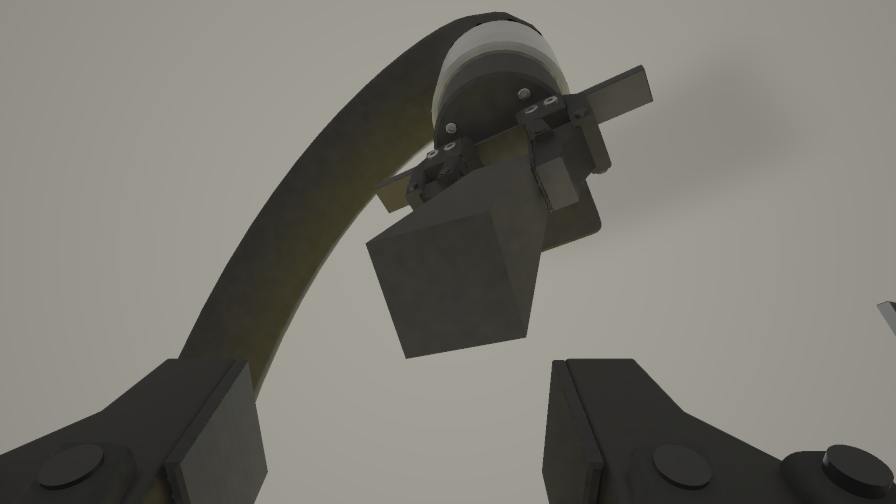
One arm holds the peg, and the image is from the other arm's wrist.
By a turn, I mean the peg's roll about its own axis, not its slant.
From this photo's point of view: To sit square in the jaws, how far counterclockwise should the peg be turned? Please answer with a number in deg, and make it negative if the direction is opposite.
7
